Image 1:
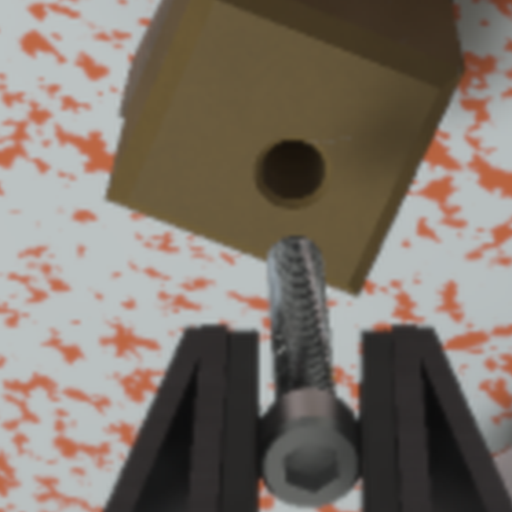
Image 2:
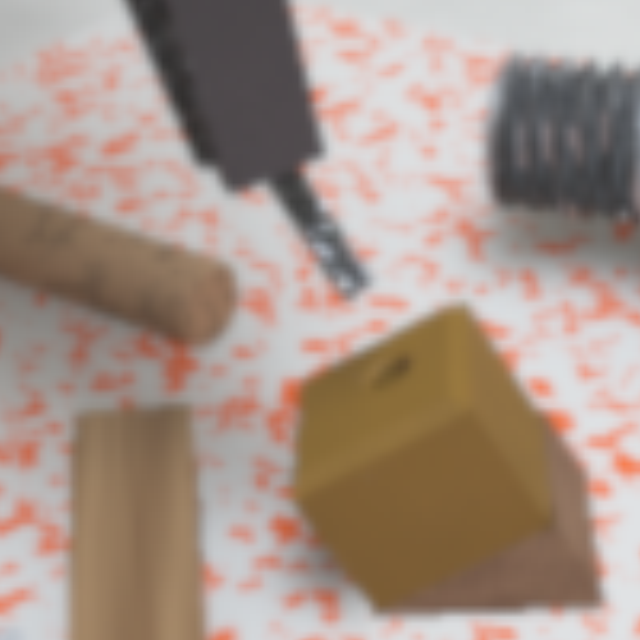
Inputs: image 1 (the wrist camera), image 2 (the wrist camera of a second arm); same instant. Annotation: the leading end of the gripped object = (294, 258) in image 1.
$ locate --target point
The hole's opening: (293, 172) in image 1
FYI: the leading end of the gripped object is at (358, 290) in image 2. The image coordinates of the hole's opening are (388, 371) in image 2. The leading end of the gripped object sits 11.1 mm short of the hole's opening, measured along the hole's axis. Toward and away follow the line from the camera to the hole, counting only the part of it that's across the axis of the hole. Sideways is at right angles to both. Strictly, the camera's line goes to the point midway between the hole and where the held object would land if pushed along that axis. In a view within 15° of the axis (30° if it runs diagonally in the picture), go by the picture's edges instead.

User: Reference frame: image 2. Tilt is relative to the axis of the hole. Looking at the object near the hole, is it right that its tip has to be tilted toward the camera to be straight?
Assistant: No
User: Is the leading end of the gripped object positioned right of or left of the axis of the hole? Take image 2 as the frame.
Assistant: right
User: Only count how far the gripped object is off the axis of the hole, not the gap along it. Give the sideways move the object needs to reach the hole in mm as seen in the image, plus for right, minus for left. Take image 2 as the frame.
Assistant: -2.7 mm
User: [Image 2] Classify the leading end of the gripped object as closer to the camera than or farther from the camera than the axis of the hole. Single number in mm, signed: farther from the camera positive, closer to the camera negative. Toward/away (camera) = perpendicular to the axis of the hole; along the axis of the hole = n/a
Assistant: 0.5
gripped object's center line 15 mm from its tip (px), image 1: (302, 356)
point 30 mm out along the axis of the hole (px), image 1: (289, 348)
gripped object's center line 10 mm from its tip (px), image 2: (315, 225)
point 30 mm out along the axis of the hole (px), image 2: (258, 184)
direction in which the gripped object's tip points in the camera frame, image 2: [0.46, 0.79, 0.41]
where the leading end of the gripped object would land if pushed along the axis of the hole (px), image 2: (404, 357)
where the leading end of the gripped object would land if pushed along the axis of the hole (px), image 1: (295, 199)
